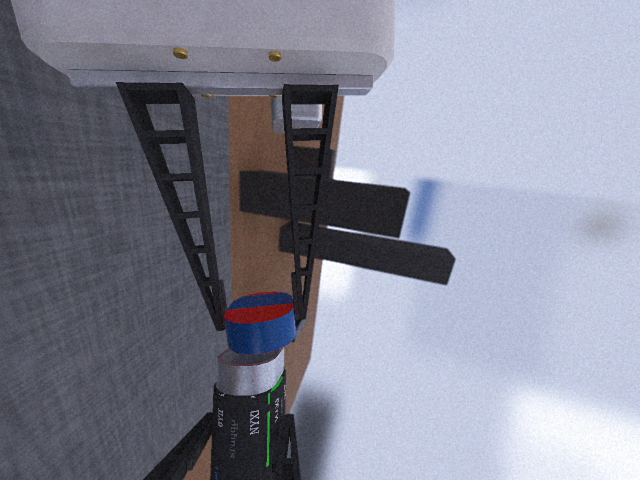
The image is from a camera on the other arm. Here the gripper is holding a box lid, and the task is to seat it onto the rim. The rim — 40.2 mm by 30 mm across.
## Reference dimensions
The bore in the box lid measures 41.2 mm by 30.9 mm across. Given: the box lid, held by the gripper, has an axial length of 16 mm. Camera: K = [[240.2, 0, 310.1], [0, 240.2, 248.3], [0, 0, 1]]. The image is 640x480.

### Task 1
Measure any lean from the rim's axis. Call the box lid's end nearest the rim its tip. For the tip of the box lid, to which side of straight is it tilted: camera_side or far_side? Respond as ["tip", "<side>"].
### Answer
["tip", "far_side"]

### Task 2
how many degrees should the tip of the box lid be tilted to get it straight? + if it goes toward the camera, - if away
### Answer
+10.9°

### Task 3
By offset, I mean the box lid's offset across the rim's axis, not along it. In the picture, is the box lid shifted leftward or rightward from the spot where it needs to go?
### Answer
It's shifted rightward.

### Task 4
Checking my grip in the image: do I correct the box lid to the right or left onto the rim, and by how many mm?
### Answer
Left, 5 mm

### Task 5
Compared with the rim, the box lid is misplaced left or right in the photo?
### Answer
Right

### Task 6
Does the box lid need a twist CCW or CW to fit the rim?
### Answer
It needs a 13.5° twist CW.

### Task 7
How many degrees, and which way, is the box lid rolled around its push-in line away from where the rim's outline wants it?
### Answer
13.5° counterclockwise.

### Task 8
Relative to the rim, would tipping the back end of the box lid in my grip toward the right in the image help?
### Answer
Yes

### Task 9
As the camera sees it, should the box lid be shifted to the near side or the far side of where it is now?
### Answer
the near side

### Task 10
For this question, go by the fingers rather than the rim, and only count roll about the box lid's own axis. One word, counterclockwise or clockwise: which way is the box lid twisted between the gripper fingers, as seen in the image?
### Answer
clockwise

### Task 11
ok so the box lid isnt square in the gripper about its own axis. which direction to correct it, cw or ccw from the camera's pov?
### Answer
ccw
